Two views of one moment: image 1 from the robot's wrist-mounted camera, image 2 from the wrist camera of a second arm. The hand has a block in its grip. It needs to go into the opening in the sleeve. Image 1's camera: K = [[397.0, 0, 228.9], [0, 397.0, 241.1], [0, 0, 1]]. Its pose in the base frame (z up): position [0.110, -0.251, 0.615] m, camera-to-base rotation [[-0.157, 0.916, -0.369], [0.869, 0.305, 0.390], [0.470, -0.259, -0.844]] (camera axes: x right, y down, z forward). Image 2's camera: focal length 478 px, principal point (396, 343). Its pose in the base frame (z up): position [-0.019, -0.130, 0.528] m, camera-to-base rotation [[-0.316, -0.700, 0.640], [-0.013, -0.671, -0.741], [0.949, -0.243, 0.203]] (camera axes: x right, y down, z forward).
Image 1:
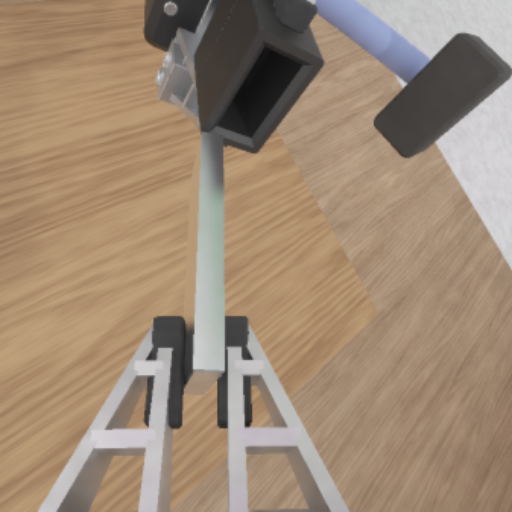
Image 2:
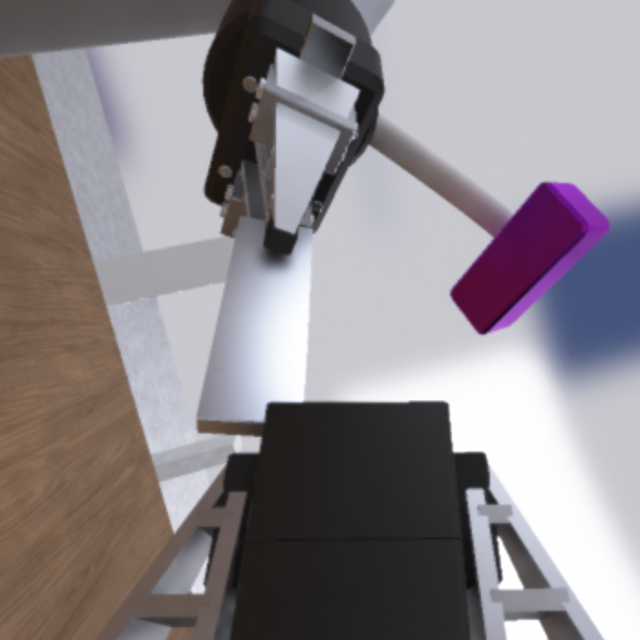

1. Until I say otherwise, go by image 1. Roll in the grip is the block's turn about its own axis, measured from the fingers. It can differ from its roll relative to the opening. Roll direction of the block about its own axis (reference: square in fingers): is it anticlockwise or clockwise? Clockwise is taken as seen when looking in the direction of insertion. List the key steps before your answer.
Across its tip, its midline runs from (195, 156) to (216, 159)
Square in the fingers, that would run from (195, 158) to (216, 158)
So it's rolled about 12° clockwise
So: clockwise
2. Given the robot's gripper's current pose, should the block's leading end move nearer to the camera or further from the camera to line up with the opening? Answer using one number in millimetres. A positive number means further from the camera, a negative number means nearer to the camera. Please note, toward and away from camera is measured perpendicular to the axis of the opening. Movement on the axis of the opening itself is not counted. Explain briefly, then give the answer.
Image 1: tip at (206, 158), opening at (258, 101)
Image 2: tip at (249, 429), opening at (360, 424)
Let g be the gap along the axis, d the offset away from image 1's camera, and s the offset to the right in image 1
s ≈ -17.4 mm
In image 1 it looks 12.1 mm out along the axis: 0.62 g + 0.78 d + 0.1 s = 12.1
In image 2 it looks -1.5 mm out along the axis: 0.9 g + 0.23 d + 0.37 s = -1.5
Solving: g = 1.2 mm, d = 16.8 mm
So: -16.8
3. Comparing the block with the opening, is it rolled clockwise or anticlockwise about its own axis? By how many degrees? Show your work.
Across its tip, its midline runs from (195, 156) to (216, 159)
Matched to the opening, that would run from (196, 154) to (215, 161)
So it's rolled about 15° anticlockwise
So: 15° anticlockwise
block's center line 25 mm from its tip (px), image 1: (204, 224)
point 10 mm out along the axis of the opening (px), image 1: (263, 125)
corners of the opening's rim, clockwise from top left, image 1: (265, 50), (304, 68), (252, 142), (217, 129)
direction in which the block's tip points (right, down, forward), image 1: [-0.01, -0.84, 0.54]
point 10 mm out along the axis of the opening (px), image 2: (361, 381)
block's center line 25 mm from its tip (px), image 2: (261, 338)
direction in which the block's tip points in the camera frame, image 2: [0.07, 0.77, -0.63]
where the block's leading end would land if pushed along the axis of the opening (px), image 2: (248, 434)
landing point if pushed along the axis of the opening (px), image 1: (205, 155)
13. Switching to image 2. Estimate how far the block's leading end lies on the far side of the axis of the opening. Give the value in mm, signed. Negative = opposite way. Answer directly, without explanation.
8.8
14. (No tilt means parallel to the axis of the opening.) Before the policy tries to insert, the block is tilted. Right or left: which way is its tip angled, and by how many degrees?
Right, 2 degrees
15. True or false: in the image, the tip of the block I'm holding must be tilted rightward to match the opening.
False
